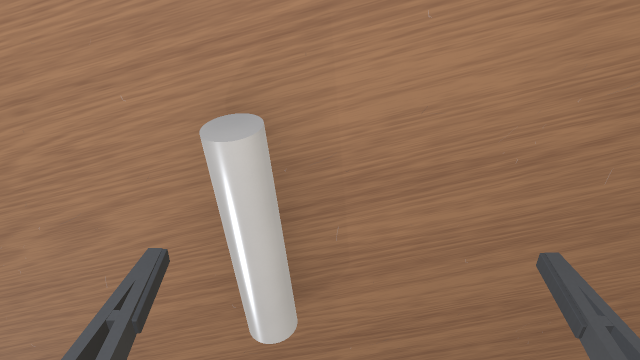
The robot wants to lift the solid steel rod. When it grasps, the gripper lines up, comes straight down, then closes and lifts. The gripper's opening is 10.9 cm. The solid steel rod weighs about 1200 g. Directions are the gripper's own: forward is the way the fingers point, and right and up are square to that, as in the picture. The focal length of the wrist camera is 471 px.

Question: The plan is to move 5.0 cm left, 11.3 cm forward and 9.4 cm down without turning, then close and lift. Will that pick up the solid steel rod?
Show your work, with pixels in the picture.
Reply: Open fingertips: (162, 246) and (342, 248)
Their height above the table: 2.9 cm
Way in: clear.
The fingers overlap it by 0.6 cm from their tips.
They meet a corner or a slope.
That's too steep for friction to hold.
Answer: No.
